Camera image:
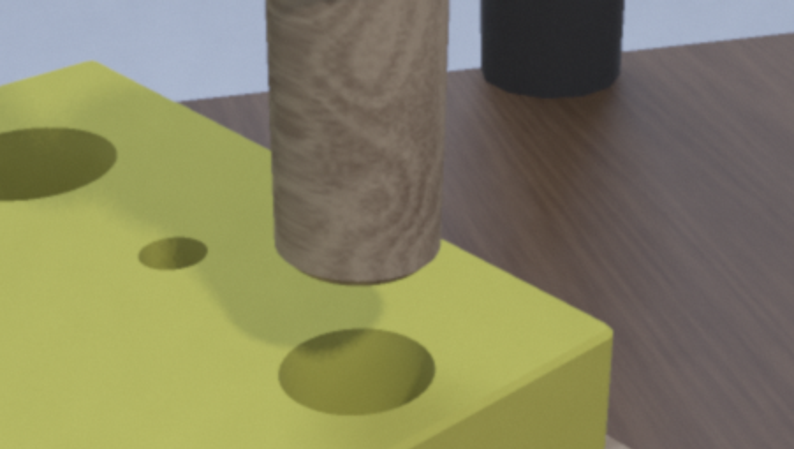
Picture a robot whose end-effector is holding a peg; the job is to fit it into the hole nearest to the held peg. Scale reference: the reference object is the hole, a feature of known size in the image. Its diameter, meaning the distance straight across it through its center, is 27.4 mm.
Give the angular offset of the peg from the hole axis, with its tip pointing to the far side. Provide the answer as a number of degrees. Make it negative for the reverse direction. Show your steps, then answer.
If it were straight, the peg would be seen about 61° from end-on
It's seen about 62° from end-on
Its upper end leans 62 - 61 = 1° to the far side, so its tip points to the near side
So: -1

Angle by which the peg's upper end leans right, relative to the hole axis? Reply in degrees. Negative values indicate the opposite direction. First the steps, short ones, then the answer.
Tip at (358, 251)
30 mm back along its center line: (357, 75)
If it were straight, that would be at (347, 76)
The difference has a component of 10.2 px right
At about 6.64 px/mm, that's 10.2 / 6.64 = 1.5 mm
Its upper end leans asin(1.5 / 30) = 3° that way, so its tip points left
So: +3

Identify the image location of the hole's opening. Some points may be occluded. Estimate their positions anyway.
(357, 370)

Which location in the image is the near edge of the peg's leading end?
(360, 286)

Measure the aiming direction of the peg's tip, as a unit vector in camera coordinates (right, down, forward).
[-0.06, 0.82, 0.57]

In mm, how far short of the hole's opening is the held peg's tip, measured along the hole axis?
23.6 mm

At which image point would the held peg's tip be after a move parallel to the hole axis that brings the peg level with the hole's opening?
(365, 371)

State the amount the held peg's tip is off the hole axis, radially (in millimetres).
1.5
